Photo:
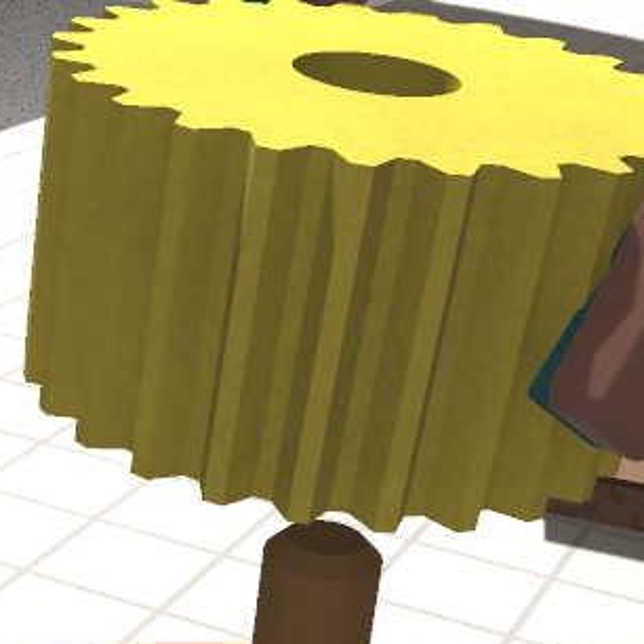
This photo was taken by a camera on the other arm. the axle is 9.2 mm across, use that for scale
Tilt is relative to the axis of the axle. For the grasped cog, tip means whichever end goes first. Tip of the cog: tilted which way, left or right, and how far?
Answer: 3° to the left

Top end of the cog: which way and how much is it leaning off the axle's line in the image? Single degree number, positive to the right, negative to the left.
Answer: 3°

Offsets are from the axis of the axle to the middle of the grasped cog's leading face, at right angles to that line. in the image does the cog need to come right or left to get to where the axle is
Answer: right

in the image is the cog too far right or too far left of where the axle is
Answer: too far left

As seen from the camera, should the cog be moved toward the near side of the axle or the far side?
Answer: near

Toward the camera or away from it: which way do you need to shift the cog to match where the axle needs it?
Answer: Toward

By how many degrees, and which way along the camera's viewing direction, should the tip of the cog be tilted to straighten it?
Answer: 3° toward the camera

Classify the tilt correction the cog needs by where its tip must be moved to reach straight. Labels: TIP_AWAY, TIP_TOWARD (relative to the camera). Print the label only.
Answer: TIP_TOWARD

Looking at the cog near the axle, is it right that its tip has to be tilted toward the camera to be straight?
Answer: Yes
